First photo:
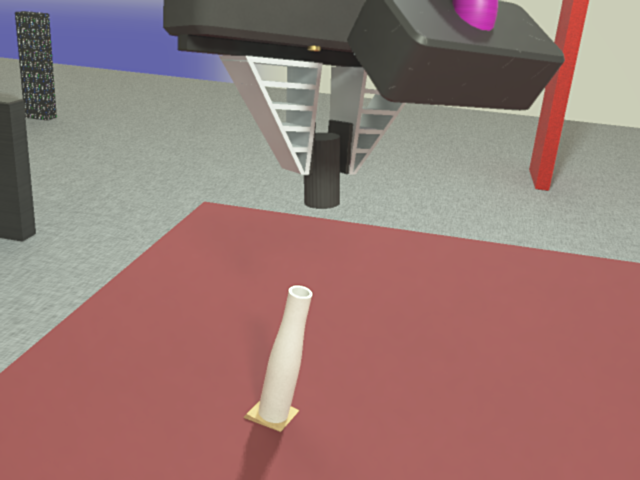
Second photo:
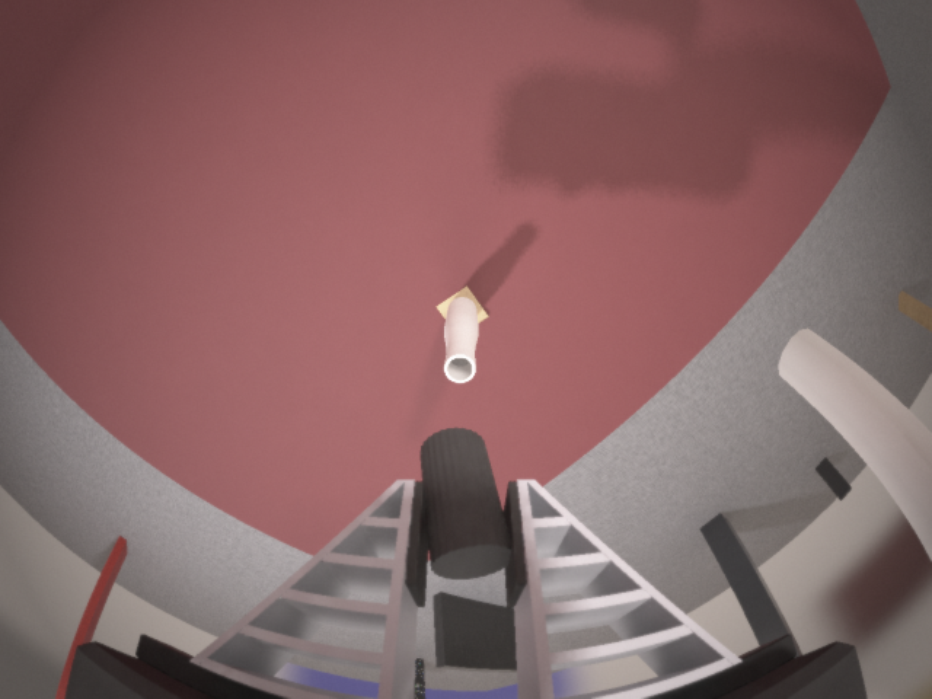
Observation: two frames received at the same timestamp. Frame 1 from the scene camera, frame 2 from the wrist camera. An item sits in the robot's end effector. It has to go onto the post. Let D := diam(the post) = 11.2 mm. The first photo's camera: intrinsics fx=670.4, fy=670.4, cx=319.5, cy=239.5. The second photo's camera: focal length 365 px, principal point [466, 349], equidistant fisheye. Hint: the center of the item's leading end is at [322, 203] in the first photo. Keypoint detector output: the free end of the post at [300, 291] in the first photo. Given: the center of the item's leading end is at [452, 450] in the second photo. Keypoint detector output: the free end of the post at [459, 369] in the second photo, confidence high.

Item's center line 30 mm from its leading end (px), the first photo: [321, 137]
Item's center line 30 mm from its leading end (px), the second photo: [472, 561]
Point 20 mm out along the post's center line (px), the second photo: [459, 396]
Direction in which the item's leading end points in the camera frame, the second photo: [-0.15, -0.53, 0.84]
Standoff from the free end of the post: 46.6 mm
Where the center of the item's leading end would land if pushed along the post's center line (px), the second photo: [457, 370]
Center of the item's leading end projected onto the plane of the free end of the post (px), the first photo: [302, 291]

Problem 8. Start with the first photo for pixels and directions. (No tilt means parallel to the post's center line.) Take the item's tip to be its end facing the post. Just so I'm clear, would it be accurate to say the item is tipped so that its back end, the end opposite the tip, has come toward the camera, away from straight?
No

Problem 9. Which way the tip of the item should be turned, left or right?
It should be turned to the left.

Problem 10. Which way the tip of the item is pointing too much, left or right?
It points too much to the right.

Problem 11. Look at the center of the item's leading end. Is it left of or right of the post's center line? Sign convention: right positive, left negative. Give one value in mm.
0.6

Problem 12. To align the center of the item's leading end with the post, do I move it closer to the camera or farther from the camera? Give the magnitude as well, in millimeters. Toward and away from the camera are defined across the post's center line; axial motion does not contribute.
Closer, 1.0 mm
